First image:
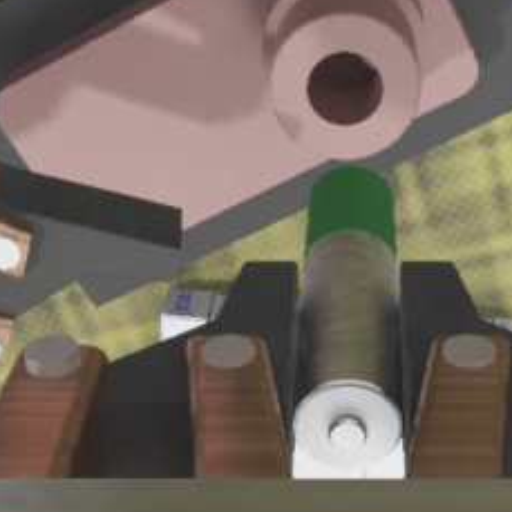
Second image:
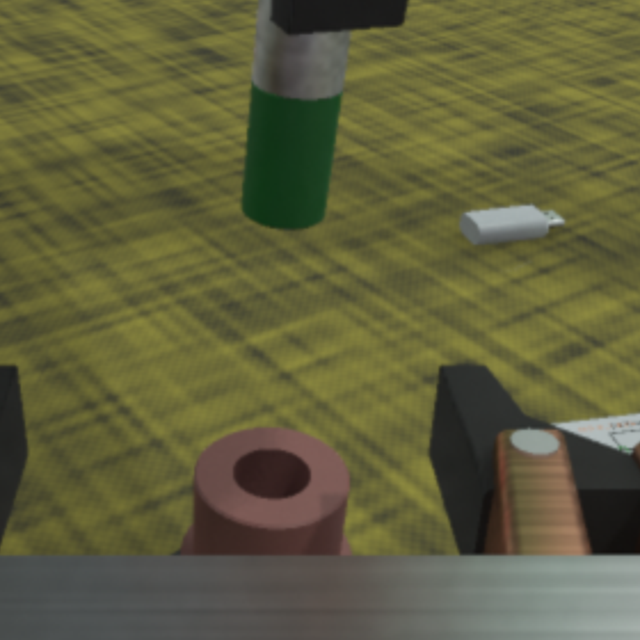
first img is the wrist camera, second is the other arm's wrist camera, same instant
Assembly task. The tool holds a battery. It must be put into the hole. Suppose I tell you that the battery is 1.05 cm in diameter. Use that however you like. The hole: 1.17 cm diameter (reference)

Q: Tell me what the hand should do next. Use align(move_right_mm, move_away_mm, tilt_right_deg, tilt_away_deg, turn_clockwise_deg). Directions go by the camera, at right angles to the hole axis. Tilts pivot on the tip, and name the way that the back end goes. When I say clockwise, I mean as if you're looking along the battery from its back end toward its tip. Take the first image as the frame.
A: align(-0.9, 0.6, 1, -3, 0)
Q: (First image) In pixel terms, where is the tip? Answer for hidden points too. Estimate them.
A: (351, 203)
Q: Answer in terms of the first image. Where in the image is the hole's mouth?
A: (344, 89)
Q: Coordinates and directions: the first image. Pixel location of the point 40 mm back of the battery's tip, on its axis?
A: (348, 401)
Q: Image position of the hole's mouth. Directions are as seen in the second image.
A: (271, 473)
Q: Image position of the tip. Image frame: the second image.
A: (282, 212)
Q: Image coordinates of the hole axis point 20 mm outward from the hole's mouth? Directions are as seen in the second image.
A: (279, 361)
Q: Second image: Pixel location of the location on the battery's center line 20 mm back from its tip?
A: (301, 47)
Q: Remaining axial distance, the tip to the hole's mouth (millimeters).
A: 41.5 mm
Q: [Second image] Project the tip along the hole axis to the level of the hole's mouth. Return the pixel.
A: (266, 470)
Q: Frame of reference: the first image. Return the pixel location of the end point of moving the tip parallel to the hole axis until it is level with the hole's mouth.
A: (350, 85)
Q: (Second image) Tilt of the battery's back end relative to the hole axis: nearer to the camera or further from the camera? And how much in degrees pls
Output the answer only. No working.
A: Further, 1°
